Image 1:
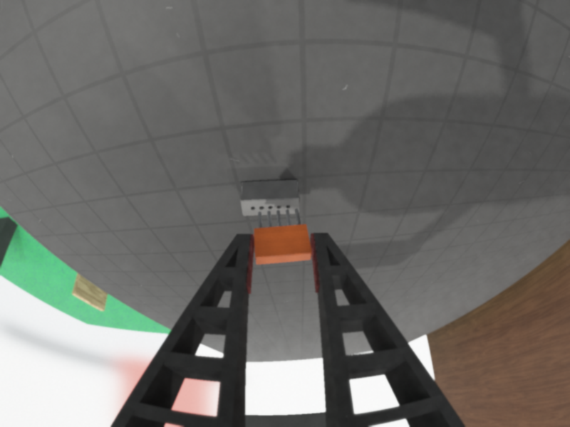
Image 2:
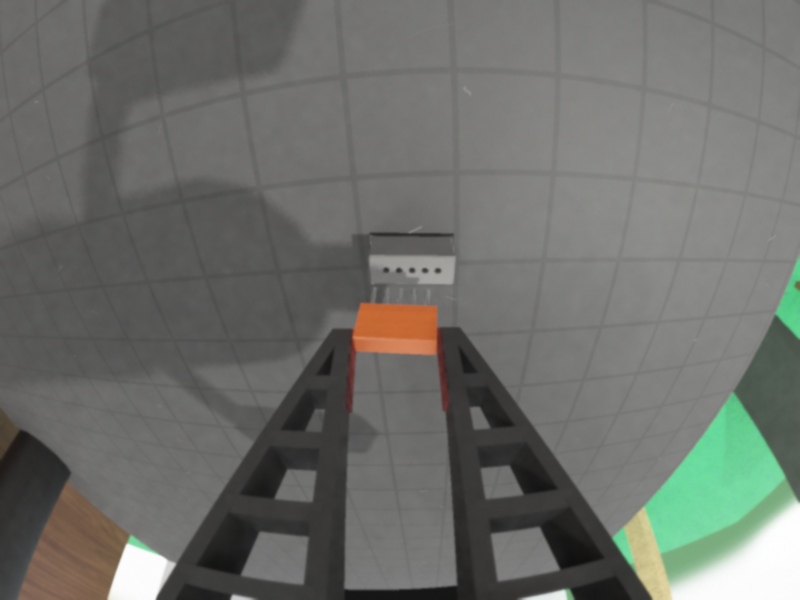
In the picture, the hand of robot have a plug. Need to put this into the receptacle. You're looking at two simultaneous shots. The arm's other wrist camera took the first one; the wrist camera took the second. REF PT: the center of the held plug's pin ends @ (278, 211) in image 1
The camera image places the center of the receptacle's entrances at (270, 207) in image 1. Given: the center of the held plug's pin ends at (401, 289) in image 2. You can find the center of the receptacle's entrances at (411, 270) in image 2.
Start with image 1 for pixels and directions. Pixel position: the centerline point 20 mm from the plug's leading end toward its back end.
(283, 256)
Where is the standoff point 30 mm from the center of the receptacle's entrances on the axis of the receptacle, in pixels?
(272, 274)
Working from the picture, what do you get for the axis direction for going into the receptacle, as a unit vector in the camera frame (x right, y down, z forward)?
[-0.06, -0.75, 0.66]
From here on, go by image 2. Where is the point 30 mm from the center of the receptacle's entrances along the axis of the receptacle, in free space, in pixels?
(412, 351)
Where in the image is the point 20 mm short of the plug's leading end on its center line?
(395, 342)
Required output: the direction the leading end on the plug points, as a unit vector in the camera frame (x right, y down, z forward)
[0.07, -0.61, 0.79]
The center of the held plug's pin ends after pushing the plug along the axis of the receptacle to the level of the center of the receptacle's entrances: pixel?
(401, 279)
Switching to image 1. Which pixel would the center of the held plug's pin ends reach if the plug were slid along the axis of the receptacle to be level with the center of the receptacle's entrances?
(277, 202)
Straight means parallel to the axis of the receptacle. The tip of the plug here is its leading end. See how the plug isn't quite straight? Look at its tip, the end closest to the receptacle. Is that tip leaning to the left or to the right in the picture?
Left
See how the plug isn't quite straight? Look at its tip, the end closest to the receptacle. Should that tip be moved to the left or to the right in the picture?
Right
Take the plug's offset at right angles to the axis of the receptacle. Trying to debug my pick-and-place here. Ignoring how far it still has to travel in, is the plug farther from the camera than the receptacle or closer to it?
Closer
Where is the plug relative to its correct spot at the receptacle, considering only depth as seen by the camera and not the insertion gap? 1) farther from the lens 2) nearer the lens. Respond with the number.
2
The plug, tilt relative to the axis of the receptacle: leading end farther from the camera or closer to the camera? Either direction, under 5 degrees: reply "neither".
neither
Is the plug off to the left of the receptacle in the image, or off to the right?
It's off to the right.
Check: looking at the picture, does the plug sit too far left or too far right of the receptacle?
Too far right
